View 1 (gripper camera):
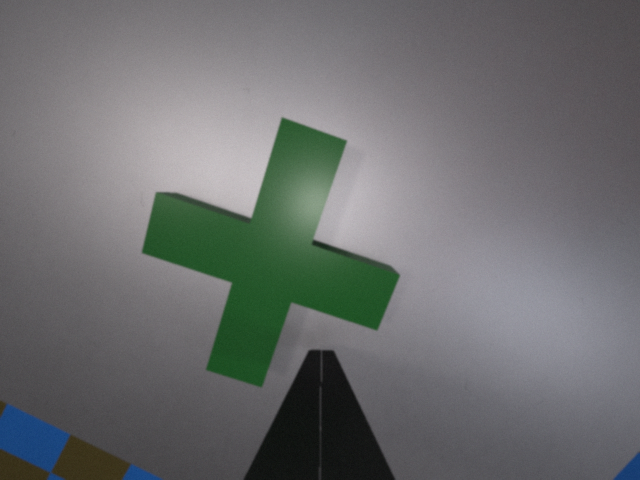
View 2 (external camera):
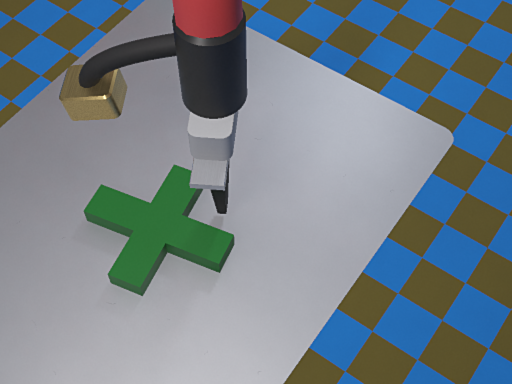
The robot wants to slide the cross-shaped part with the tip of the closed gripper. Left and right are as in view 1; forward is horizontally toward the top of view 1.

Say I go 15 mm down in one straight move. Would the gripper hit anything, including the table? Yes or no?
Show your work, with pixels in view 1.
Path of the gripper's tip: (321, 355) to (321, 338)
Height above the table: 7 mm to -8 mm
After 8 mm, a finger hits the table at (321, 341).
Answer: Yes
